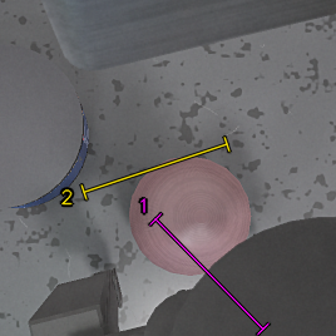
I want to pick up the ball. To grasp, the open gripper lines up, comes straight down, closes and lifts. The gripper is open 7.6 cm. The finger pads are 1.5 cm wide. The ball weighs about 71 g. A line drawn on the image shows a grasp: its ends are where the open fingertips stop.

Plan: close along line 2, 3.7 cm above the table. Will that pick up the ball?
No
